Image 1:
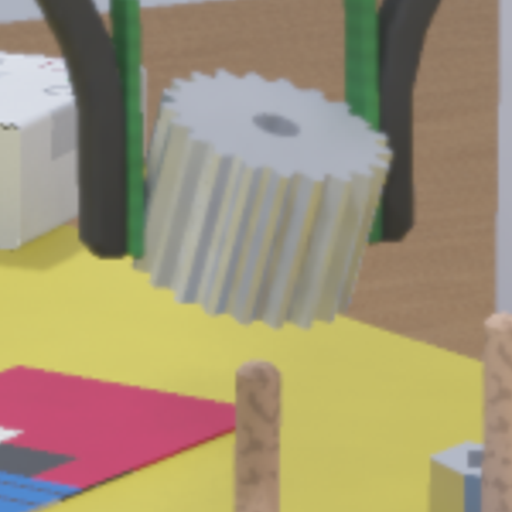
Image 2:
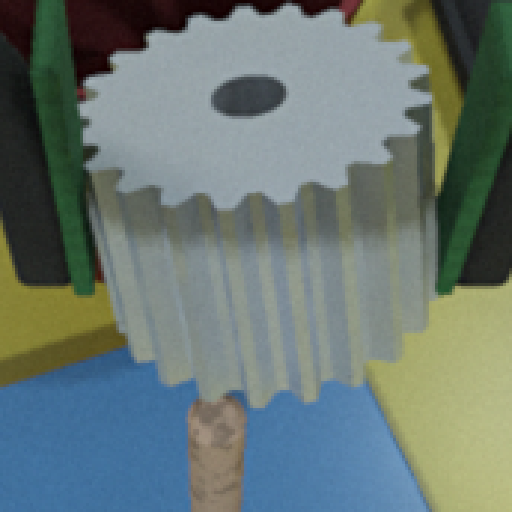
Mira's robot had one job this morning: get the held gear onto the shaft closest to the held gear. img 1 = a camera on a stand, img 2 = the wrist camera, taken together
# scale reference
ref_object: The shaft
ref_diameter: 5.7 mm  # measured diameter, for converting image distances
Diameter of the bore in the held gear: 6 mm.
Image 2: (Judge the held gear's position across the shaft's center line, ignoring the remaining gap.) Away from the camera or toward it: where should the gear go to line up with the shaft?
Toward it

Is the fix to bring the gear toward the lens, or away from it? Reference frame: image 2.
Toward the lens, 6.0 mm.

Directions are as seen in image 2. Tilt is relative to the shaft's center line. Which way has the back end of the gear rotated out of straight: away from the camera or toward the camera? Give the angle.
Away from the camera, 16°

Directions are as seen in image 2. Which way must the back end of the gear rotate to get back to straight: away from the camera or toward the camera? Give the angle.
Toward the camera, 16°

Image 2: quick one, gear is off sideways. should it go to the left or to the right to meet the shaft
to the left

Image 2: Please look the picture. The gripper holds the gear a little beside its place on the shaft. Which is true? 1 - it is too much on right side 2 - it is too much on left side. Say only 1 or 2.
1

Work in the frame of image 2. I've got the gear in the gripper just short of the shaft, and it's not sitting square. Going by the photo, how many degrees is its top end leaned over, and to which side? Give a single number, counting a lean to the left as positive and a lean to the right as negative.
9°
